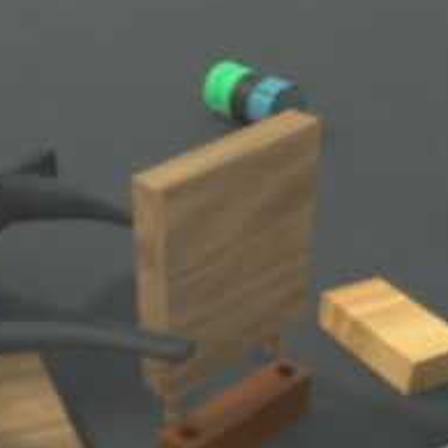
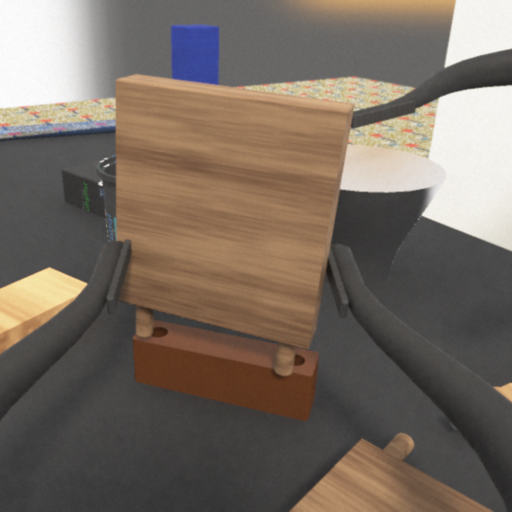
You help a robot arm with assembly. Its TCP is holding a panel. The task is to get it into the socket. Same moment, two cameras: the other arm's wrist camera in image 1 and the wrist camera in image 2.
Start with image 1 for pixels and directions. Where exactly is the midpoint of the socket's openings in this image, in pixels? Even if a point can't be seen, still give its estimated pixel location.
(239, 400)

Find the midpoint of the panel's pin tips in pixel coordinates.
(227, 384)

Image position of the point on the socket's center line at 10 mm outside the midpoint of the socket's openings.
(241, 370)

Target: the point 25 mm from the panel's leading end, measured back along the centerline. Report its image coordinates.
(228, 307)

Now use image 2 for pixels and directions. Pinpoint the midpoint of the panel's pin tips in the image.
(211, 352)

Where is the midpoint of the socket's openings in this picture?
(224, 345)

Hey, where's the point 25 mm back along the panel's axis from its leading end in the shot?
(217, 267)

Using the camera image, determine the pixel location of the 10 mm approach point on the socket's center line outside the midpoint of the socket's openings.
(224, 313)

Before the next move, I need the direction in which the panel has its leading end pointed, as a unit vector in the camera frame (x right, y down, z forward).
[-0.07, 0.90, 0.43]

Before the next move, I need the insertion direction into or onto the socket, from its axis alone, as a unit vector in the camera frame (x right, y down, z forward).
[-0.01, 0.90, 0.43]

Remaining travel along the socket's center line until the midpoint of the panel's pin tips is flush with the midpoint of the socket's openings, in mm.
1 mm

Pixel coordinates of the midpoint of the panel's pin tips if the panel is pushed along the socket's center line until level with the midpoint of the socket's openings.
(211, 356)

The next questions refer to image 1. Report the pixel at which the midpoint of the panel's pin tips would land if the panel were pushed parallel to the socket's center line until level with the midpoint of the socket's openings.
(226, 388)

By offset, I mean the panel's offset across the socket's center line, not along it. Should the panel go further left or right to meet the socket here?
right

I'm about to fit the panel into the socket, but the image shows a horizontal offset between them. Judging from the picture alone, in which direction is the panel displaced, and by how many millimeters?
Left, 4 mm.

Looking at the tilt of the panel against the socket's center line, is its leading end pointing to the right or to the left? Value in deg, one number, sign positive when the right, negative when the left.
1

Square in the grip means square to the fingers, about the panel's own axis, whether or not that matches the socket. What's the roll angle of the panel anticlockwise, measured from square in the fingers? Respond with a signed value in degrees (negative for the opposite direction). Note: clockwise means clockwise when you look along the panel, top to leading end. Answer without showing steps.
-20

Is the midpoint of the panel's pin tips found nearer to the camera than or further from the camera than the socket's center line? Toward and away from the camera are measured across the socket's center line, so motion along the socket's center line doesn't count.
Further

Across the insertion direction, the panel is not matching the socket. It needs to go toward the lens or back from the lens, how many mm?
Toward the lens, 5 mm.

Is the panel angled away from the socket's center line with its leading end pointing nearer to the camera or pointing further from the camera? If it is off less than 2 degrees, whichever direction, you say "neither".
Further

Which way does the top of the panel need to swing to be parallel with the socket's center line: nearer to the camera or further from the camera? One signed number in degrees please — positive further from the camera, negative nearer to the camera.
3

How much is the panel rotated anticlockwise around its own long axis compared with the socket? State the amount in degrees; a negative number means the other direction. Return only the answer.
-1

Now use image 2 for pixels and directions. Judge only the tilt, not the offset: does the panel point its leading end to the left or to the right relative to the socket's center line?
Left
